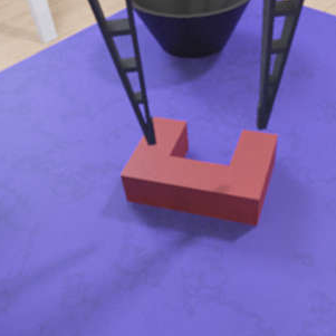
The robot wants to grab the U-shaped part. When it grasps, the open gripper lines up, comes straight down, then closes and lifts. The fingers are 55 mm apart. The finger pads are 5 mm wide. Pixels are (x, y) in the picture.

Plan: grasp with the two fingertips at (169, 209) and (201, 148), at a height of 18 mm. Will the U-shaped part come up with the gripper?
Yes.
